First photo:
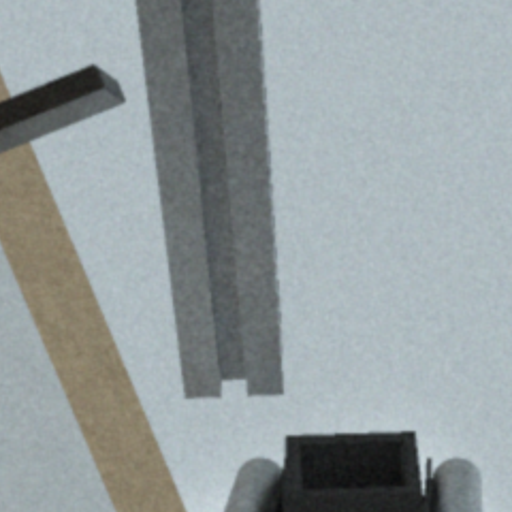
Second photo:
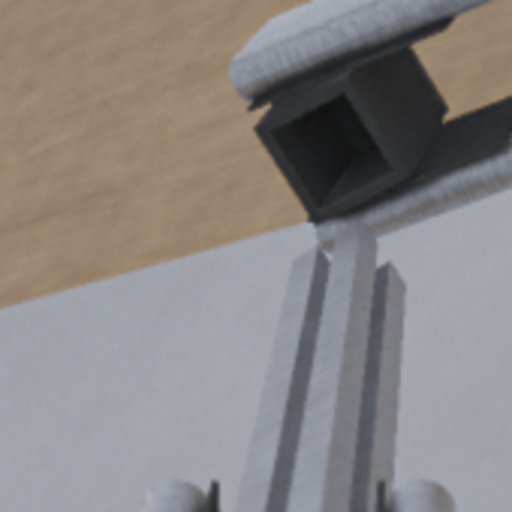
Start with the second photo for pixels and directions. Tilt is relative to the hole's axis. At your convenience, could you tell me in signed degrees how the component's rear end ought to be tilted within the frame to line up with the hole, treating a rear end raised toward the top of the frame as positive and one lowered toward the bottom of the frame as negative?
-7.3°

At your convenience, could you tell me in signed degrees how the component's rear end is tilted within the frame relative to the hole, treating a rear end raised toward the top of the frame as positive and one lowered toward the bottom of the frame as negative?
+7.3°

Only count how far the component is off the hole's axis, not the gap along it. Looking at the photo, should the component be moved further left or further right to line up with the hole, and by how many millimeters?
Further left, 4.7 mm

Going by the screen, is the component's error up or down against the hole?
The error is down on the screen.

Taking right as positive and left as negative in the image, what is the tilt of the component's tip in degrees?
-11.6°

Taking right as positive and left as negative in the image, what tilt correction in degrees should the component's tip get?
11.6°

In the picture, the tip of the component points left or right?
left
